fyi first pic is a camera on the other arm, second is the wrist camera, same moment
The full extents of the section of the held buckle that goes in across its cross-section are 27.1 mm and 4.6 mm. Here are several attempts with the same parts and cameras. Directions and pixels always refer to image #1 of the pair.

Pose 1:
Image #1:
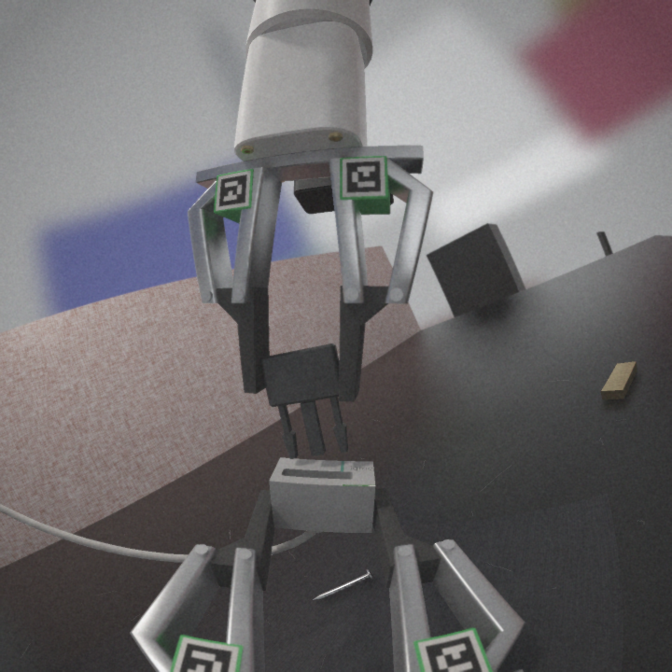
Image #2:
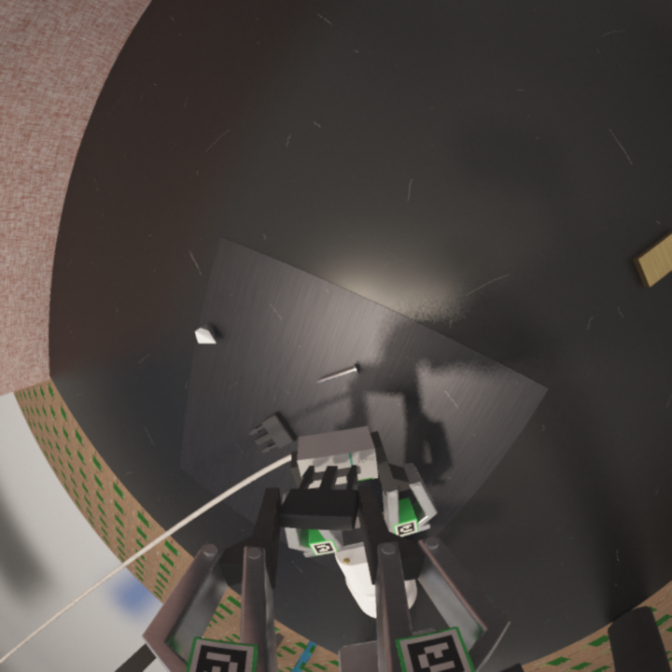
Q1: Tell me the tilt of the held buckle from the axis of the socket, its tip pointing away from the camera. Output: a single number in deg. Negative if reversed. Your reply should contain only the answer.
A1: -9
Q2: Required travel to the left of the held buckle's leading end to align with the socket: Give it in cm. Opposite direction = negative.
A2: 0.1
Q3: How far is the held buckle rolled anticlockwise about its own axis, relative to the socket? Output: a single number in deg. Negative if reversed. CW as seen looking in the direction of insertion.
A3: -2
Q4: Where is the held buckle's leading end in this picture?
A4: (318, 454)

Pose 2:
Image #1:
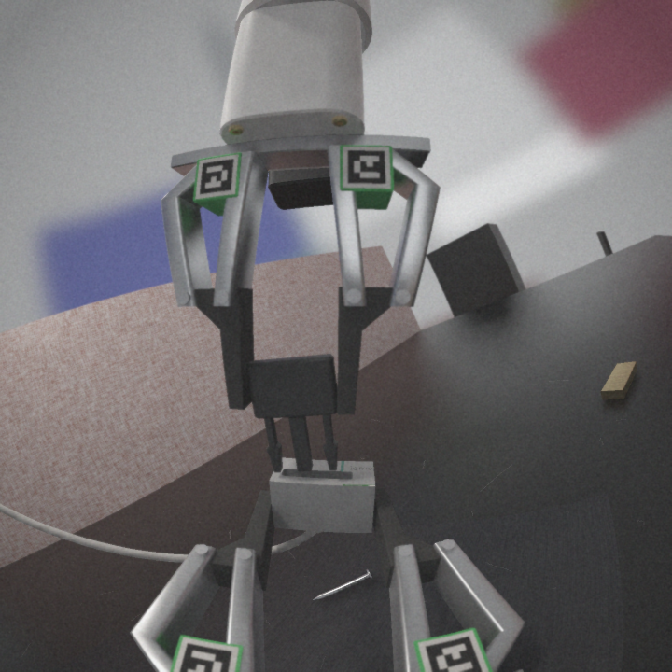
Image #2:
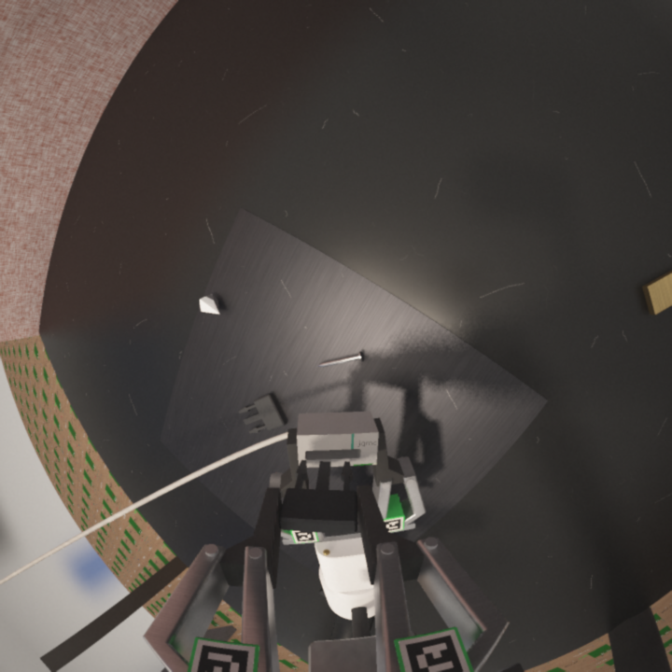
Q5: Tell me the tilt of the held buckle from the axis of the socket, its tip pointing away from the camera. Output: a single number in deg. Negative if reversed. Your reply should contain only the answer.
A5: -1
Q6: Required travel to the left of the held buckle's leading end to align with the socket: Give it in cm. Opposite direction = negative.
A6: -0.5
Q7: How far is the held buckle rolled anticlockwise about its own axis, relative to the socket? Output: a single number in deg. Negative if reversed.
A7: 0
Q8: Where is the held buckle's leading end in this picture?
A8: (305, 469)

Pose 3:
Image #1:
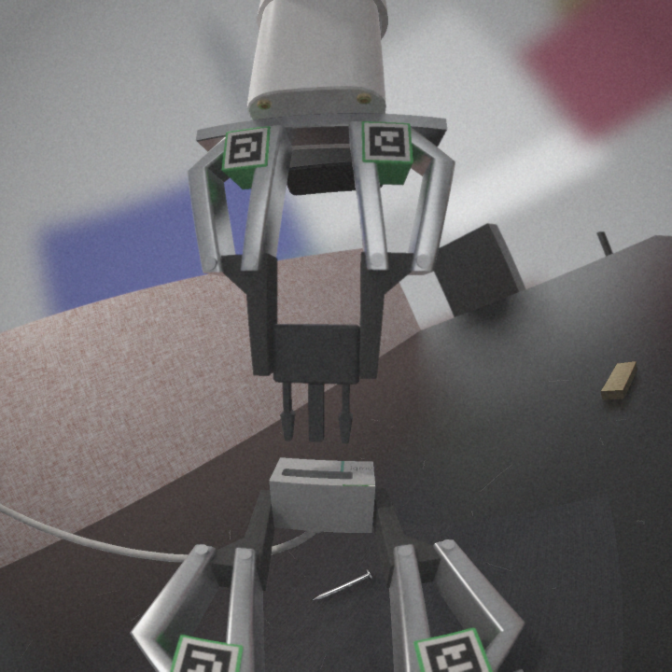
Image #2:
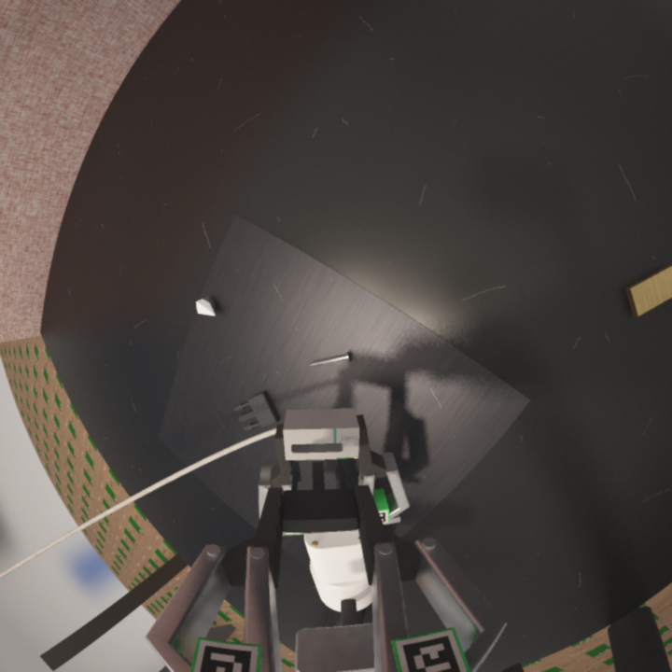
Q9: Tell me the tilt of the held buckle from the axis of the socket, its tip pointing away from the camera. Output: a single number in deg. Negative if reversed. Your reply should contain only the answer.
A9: 0
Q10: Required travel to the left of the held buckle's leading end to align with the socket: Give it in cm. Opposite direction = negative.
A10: 0.0
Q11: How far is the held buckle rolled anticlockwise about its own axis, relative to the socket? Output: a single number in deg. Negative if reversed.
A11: 0
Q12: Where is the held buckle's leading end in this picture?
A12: (316, 439)

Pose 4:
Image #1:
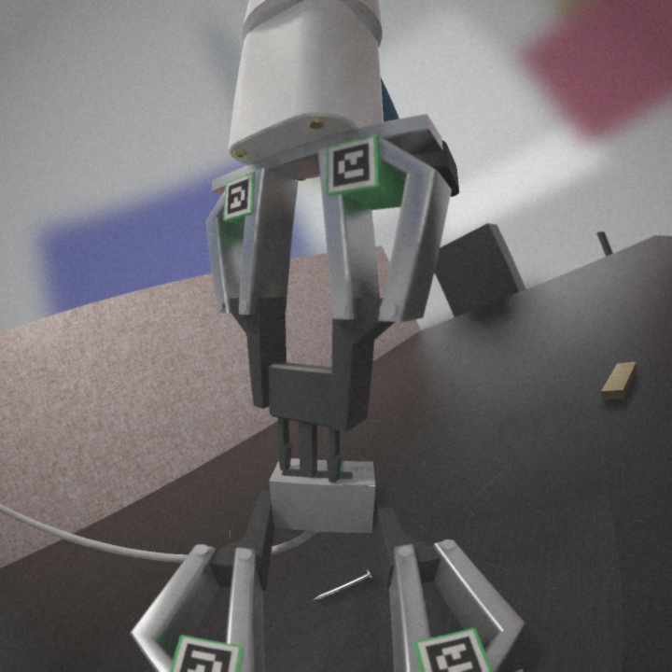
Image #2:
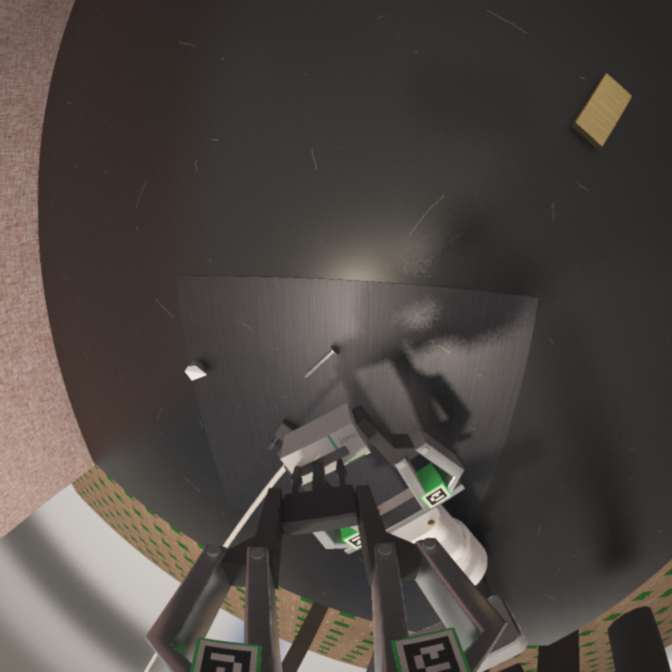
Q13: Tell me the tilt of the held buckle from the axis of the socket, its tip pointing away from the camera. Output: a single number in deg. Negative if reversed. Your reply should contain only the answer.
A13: -1
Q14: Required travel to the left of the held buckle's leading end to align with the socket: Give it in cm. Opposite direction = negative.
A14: -0.3
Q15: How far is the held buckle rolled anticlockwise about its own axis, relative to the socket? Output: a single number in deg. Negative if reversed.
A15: -19
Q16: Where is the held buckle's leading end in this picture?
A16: (308, 474)

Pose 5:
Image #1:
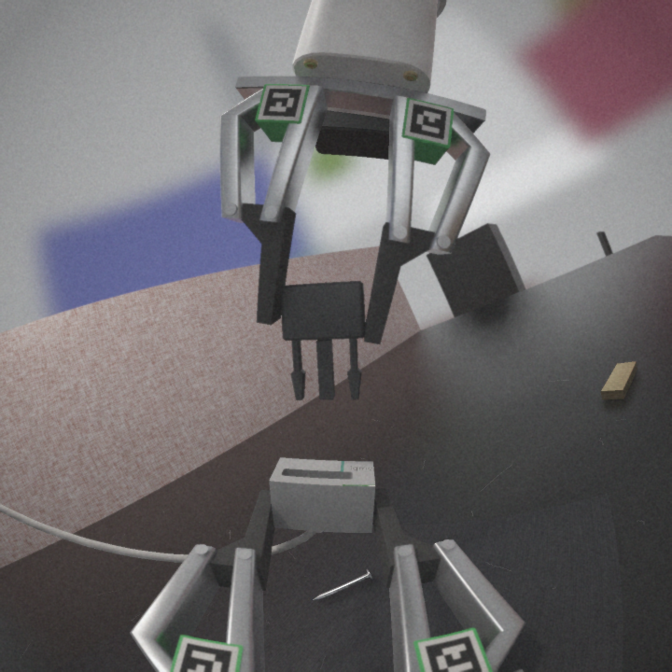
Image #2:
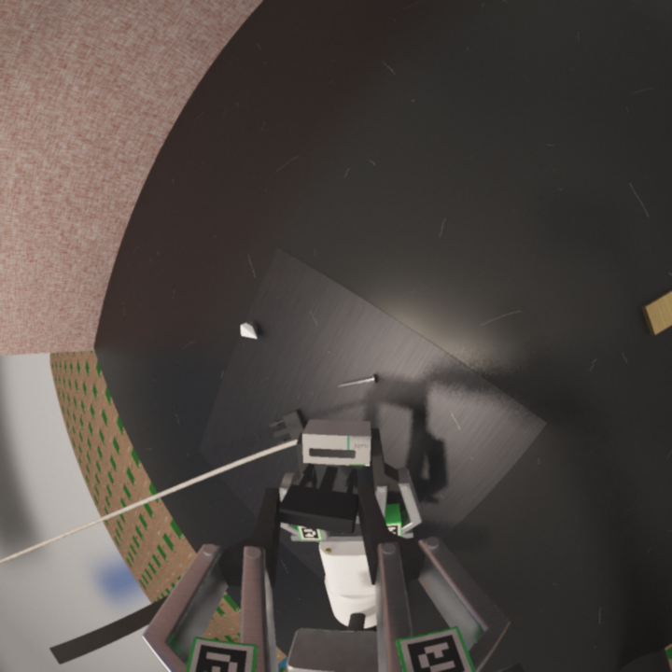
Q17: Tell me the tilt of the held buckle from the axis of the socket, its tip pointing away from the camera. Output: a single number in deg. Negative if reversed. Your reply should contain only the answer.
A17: -1
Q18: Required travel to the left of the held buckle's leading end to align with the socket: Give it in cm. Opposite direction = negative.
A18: 0.4
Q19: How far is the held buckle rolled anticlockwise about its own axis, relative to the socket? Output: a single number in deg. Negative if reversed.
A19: -4
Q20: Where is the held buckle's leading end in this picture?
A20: (327, 398)
